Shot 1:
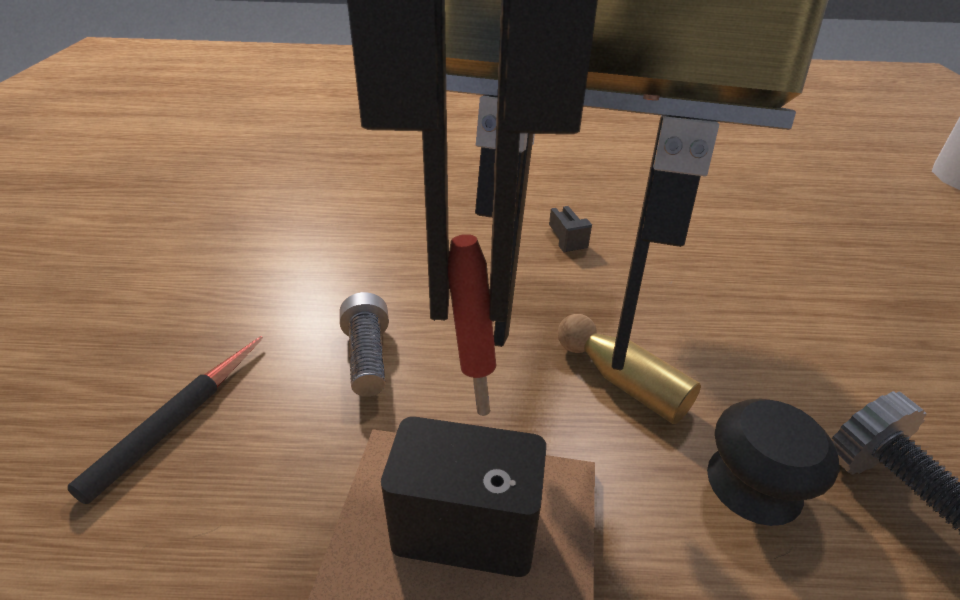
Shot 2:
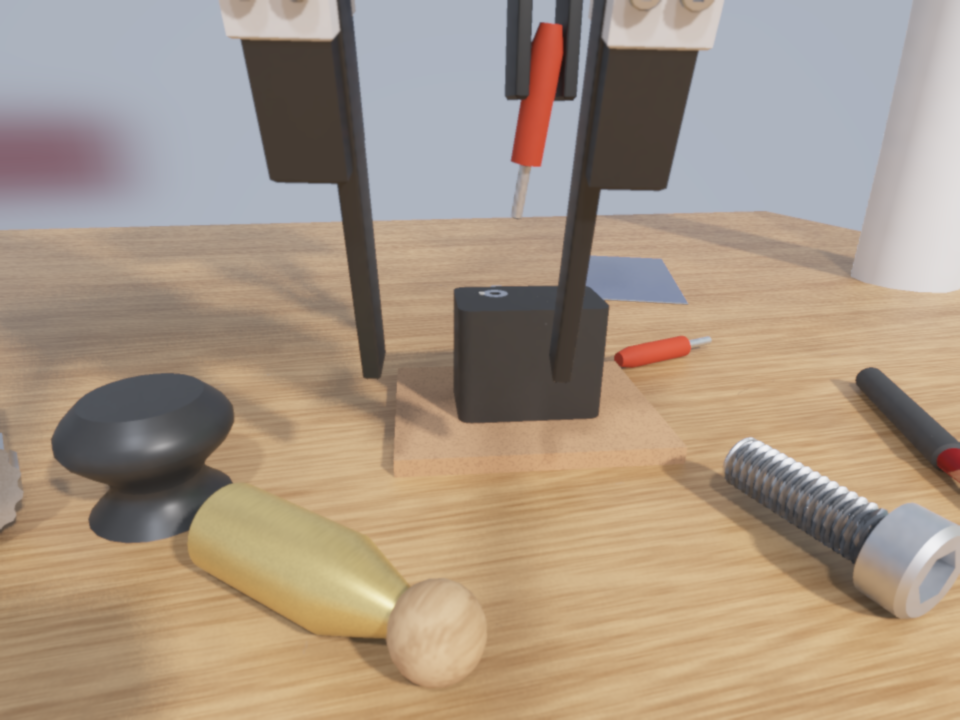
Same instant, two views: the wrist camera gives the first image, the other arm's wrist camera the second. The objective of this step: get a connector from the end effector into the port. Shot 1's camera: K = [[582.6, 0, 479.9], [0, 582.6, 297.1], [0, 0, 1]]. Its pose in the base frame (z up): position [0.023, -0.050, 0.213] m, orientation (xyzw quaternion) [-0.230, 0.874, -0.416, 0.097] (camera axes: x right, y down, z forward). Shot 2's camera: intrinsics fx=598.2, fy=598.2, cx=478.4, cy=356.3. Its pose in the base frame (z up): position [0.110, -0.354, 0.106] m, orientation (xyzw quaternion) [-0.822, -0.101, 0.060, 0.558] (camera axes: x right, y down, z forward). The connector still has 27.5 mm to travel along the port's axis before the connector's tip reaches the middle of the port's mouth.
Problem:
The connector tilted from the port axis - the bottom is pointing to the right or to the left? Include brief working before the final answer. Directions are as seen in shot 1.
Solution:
Bottom at (483, 412)
50 mm back along its center line: (467, 268)
If it were straight, that would be at (489, 281)
The difference has a component of 23.1 px to the left
At about 3.99 px/mm, that's 23.1 / 3.99 = 5.8 mm
Its tail end leans asin(5.8 / 50) = 7° that way, so its bottom points to the right
Answer: Right
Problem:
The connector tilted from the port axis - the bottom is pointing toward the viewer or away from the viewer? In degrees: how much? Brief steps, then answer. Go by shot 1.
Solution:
If it were straight, the connector would be seen about 39° from end-on
It's seen about 46° from end-on
Its tail end leans 46 - 39 = 7° away from the viewer, so its bottom points toward the viewer
Answer: Toward, 7°
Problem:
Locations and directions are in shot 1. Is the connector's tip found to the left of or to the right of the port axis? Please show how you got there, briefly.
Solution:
Bottom at (483, 412), port at (497, 481)
Gap along the axis ≈ 27.5 mm
Pushed straight in, it lands at (481, 466)
Its miss has a component of 16.3 px to the left
Scale that way ≈ 3.06 px/mm
Offset = 16.3 / 3.06 = 5.3 mm
Answer: Left
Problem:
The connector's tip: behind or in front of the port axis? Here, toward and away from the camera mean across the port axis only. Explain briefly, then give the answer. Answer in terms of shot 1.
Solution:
Shot 1: bottom at (483, 412), port at (497, 481)
Shot 2: bottom at (516, 218), port at (495, 293)
Let g be the gap along the axis, d the offset away from shot 1's camera, and s the offset to the right in shot 1
s ≈ -5.3 mm
In shot 1 it looks 19.3 mm out along the axis: 0.55 g + 0.84 d + 0.02 s = 19.3
In shot 2 it looks 25.4 mm out along the axis: 0.96 g - 0.26 d - 0.06 s = 25.4
Solving: g = 27.5 mm, d = 5.1 mm
Answer: Behind
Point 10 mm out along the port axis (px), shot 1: (498, 462)
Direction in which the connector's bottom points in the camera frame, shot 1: [0.09, 0.84, 0.54]
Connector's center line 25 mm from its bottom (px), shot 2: (529, 140)
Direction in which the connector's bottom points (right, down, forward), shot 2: [-0.15, 0.89, 0.44]
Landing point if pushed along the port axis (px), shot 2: (513, 296)
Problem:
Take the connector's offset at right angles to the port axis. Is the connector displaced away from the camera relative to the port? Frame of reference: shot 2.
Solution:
No
